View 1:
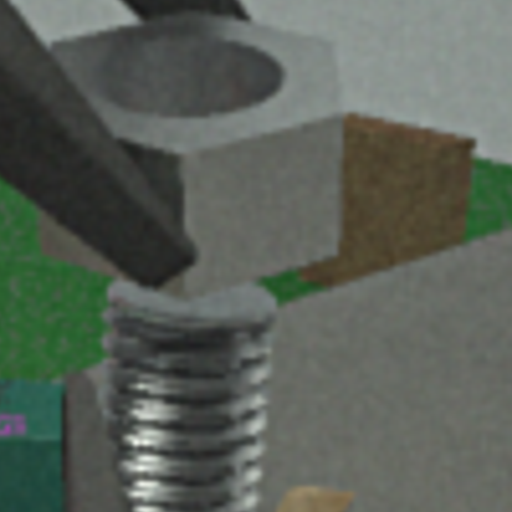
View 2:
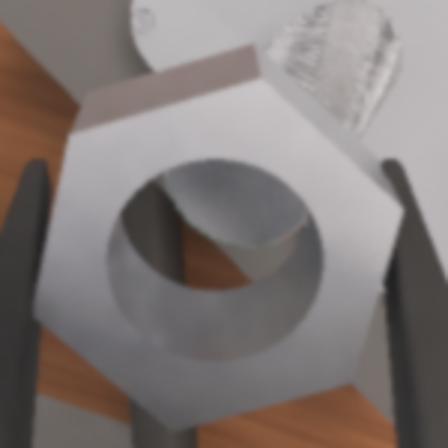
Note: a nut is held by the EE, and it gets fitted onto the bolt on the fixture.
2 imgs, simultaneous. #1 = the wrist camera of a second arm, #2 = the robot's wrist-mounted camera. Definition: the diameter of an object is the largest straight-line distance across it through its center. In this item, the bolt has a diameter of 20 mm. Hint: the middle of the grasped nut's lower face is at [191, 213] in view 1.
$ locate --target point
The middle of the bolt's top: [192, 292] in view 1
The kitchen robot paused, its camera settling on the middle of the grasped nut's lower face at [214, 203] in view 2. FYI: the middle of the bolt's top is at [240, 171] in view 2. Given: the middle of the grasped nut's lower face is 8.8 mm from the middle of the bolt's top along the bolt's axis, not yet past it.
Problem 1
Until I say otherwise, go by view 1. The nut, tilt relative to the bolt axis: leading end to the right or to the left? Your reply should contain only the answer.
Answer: Right
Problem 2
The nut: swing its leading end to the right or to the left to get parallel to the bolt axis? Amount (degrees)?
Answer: Left, 5°
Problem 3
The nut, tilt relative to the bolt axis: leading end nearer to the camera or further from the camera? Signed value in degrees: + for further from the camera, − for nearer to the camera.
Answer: 16
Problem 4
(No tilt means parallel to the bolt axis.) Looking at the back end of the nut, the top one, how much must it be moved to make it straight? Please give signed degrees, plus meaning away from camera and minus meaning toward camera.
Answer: +16°
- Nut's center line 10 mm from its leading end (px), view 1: [190, 133]
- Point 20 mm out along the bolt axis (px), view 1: [206, 117]
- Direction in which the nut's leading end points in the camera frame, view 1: [0.07, 0.84, 0.54]
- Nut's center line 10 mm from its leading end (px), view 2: [214, 236]
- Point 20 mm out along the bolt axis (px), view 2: [188, 229]
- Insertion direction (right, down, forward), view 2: [0.28, -0.24, 0.93]
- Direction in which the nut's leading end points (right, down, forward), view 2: [-0.01, -0.26, 0.97]
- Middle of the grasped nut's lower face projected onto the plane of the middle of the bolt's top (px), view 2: [235, 179]
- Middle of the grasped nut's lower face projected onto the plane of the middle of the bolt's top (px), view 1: [185, 289]
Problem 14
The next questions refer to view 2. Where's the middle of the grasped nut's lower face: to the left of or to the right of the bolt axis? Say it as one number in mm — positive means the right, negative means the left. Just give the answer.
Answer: -0.6
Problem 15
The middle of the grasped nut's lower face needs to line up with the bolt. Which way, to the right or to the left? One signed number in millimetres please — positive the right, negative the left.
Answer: 0.6
